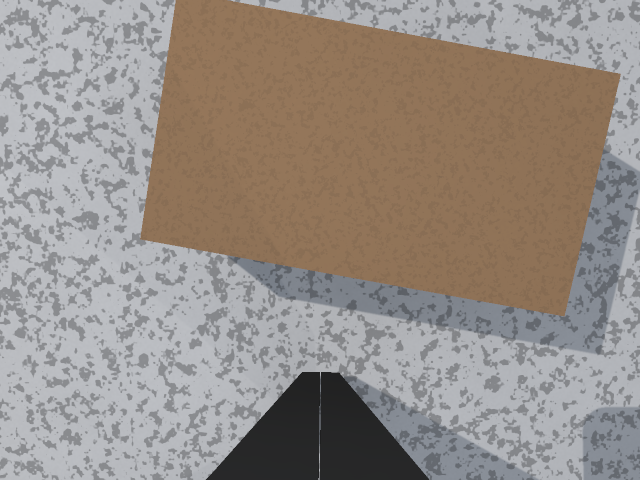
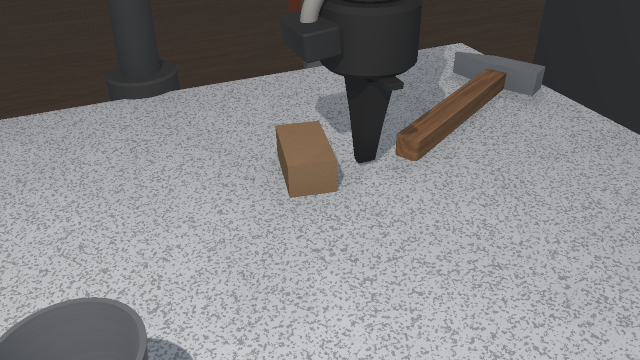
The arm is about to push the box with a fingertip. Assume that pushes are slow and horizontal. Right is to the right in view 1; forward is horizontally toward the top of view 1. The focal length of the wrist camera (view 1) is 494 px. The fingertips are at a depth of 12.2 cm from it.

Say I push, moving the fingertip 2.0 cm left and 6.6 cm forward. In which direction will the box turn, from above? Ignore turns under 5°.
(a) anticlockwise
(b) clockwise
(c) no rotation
b

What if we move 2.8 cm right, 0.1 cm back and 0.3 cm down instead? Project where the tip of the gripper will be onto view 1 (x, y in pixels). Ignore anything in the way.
(430, 403)

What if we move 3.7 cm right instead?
(470, 405)
